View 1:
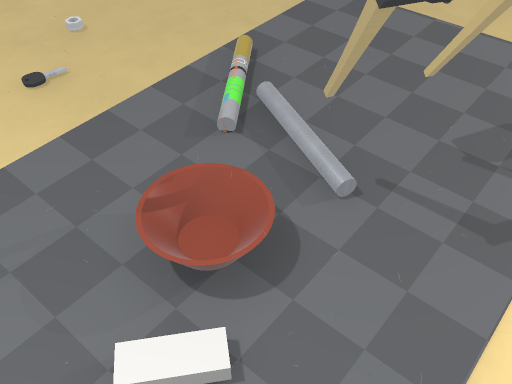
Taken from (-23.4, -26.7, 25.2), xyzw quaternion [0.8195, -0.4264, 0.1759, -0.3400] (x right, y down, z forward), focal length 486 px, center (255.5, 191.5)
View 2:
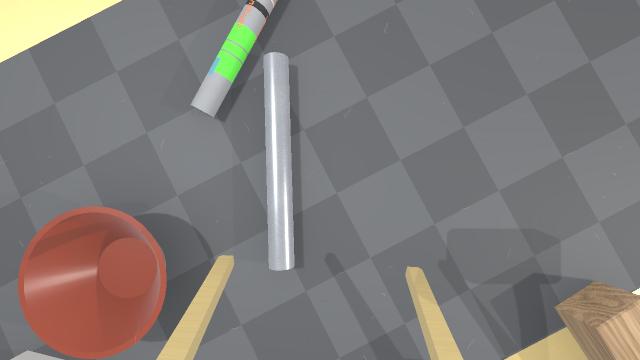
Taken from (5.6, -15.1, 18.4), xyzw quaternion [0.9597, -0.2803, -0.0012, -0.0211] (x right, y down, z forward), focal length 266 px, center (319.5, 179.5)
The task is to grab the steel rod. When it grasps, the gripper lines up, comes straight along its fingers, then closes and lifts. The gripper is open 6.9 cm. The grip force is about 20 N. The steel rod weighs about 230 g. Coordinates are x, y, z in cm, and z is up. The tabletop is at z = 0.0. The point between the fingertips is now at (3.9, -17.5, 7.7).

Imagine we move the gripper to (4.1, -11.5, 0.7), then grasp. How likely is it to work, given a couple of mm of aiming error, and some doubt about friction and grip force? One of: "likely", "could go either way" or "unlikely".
likely

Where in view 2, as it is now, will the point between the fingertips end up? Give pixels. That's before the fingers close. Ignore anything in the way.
(275, 158)

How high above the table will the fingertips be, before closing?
0.7 cm

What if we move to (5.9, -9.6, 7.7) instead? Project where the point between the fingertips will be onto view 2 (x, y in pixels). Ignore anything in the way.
(257, 75)

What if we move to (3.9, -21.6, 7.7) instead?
(376, 355)

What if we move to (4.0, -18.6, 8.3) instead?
(338, 292)

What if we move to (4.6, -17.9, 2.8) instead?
(334, 241)
